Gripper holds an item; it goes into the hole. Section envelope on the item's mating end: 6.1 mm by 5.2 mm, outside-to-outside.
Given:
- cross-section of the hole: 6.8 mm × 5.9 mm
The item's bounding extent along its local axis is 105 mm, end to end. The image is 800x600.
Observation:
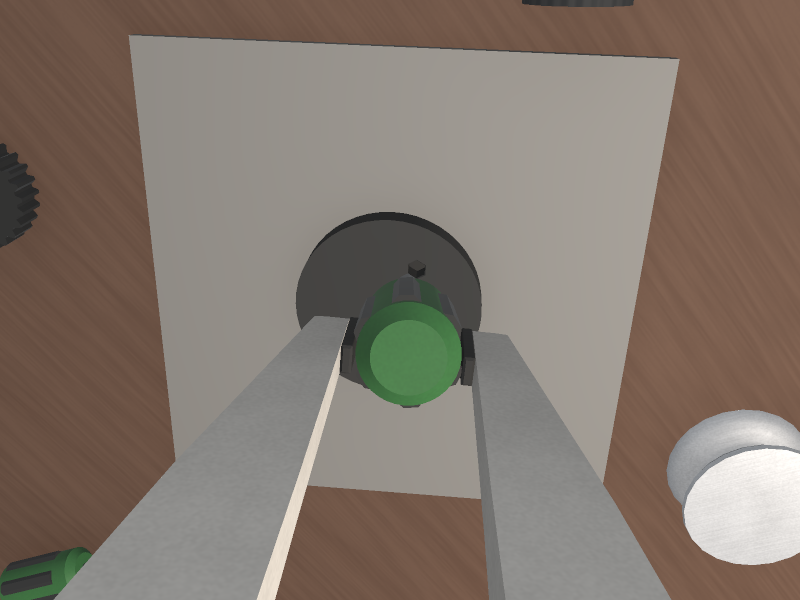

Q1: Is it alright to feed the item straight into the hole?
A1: No. Swing the item's back end 15 degrees away from the viewer, pivoting on its tip. Twist it 3 degrees anticlockwise, as seen from its back end. Move the item 2.3 mm to the right and 0.7 mm away from the viewer. Then slide it straight in.
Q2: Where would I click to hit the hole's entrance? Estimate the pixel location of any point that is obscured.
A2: (416, 269)
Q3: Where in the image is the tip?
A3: (407, 282)
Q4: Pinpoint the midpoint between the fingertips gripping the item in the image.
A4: (409, 335)
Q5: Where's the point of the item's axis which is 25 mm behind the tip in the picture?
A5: (407, 293)
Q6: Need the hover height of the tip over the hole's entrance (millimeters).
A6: 14.0 mm
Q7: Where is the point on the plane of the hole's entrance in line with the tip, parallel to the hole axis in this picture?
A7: (410, 266)
